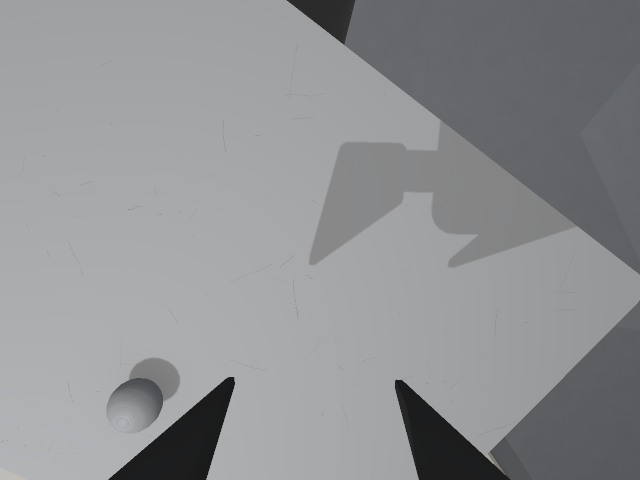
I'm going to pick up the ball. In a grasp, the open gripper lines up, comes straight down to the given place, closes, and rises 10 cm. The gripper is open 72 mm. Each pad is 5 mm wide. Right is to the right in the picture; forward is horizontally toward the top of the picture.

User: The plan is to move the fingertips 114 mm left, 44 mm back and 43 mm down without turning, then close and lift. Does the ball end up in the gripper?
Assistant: No

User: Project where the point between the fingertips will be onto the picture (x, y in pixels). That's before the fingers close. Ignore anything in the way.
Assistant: [125, 399]

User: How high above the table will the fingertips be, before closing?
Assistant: 23 mm
